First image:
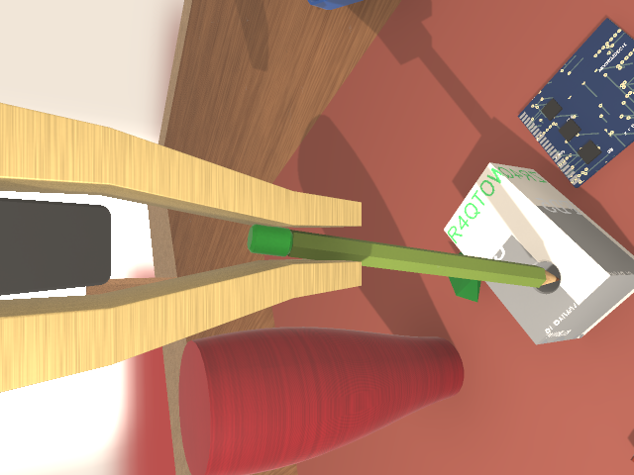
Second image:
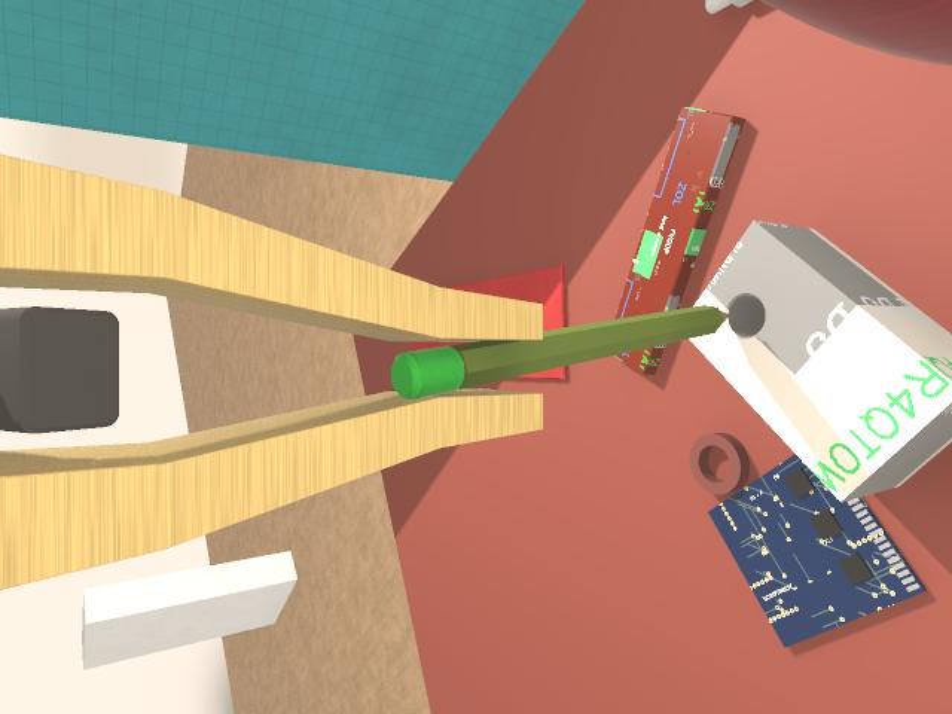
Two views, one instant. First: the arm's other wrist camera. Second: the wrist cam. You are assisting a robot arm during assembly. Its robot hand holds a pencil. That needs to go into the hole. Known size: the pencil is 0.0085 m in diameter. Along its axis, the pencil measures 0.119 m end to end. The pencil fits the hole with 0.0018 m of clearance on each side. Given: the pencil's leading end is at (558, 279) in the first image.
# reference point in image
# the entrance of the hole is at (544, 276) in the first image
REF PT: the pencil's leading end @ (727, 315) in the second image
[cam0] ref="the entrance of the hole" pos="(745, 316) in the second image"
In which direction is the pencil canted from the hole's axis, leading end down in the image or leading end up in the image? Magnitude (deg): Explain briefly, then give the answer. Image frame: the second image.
Leading end at (727, 315)
50 mm back along its center line: (629, 334)
If it were straight, that would be at (603, 313)
The difference has a component of 20.0 px down in the image
At about 4.02 px/mm, that's 20.0 / 4.02 = 5.0 mm
Its back end leans asin(5.0 / 50) = 6° that way, so its leading end points up in the image
=> up, 6°
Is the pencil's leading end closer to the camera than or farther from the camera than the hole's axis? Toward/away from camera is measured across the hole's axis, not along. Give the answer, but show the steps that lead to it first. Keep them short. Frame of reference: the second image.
The second image: leading end at (727, 315), hole at (745, 316)
The first image: leading end at (558, 279), hole at (544, 276)
Let g be the gap along the axis, d the offset away from the second image's camera, and s the offset downward in the second image
s ≈ -0.1 mm
In the second image it looks 4.8 mm out along the axis: 0.57 g + 0.82 d = 4.8
In the first image it looks -4.6 mm out along the axis: 0.55 g - 0.82 d - 0.15 s = -4.6
Solving: g = 0.2 mm, d = 5.7 mm
=> farther
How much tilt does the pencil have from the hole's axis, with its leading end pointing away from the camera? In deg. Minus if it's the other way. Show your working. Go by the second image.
If it were straight, the pencil would be seen about 36° from end-on
It's seen about 27° from end-on
Its back end leans 36 - 27 = 9° closer to the camera, so its leading end points farther from the camera
=> +9
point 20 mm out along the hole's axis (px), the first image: (510, 278)
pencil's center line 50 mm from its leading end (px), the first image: (448, 264)
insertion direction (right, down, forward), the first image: [0.87, 0.02, 0.49]
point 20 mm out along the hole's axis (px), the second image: (699, 315)
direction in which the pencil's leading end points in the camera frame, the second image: [0.74, -0.13, 0.66]
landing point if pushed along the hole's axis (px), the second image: (727, 315)
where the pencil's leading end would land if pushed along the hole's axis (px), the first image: (558, 279)
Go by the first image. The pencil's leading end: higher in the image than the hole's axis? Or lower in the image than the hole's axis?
lower
